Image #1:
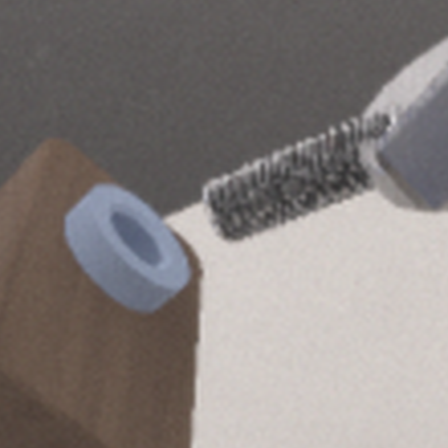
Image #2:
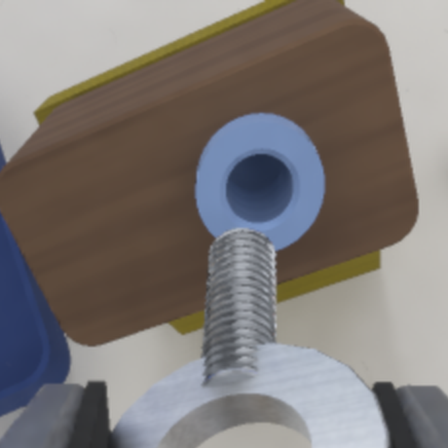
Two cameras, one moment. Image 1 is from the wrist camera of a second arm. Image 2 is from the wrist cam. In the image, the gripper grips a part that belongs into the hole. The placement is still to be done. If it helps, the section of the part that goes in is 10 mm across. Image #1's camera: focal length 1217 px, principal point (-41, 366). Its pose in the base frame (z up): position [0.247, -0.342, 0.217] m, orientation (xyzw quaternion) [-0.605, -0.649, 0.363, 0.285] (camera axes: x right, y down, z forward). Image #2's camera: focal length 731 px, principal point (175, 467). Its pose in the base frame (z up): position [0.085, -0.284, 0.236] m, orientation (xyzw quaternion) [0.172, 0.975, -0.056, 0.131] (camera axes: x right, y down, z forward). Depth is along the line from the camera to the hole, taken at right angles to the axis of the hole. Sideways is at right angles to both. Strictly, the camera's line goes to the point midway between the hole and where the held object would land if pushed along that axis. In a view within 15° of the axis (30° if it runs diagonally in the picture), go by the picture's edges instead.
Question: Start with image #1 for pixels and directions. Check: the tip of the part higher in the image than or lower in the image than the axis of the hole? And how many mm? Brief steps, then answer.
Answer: Leading end at (219, 213), hole at (140, 235)
Gap along the axis ≈ 12.6 mm
Pushed straight in, it lands at (158, 267)
Its miss has a component of 35.7 px toward the bottom of the picture
Scale that way ≈ 6.69 px/mm
Offset = 35.7 / 6.69 = 5.3 mm
Answer: 5.3 mm lower

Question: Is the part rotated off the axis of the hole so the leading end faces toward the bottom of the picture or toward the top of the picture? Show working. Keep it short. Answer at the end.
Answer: Leading end at (219, 213)
20 mm back along its center line: (353, 159)
If it were straight, that would be at (327, 117)
The difference has a component of 48.0 px toward the bottom of the picture
At about 7.52 px/mm, that's 48.0 / 7.52 = 6.4 mm
Its back end leans asin(6.4 / 20) = 19° that way, so its leading end points toward the top of the picture
Answer: Up

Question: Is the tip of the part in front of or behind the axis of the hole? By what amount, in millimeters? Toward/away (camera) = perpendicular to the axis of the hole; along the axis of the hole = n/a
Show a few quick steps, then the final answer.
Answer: Image #1: leading end at (219, 213), hole at (140, 235)
Image #2: leading end at (242, 253), hole at (259, 191)
Let g be the gap along the axis, d the offset away from image #1's camera, and s the offset downward in image #1
s ≈ 5.3 mm
In image #1 it looks 10.3 mm out along the axis: 0.92 g + 0.4 d - 0.01 s = 10.3
In image #2 it looks -4.0 mm across the axis (right is positive): 0.98 d - 0.2 s = -4.0
Solving: g = 12.6 mm, d = -3.0 mm
Answer: 3.0 mm in front
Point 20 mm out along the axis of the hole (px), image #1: (237, 146)
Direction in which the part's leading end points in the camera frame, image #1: [-0.77, 0.29, 0.58]
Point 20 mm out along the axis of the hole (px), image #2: (267, 234)
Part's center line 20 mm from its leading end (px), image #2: (238, 353)
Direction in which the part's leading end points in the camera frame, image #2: [0.07, -0.82, 0.57]
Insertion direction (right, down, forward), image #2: [0.04, -0.59, 0.80]
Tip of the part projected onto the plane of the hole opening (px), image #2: (239, 225)

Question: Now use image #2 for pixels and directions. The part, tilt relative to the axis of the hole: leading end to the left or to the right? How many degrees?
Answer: 5° right

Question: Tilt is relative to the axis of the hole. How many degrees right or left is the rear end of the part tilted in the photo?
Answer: 5° left.

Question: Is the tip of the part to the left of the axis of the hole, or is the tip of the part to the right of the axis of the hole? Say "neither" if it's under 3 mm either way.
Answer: Left
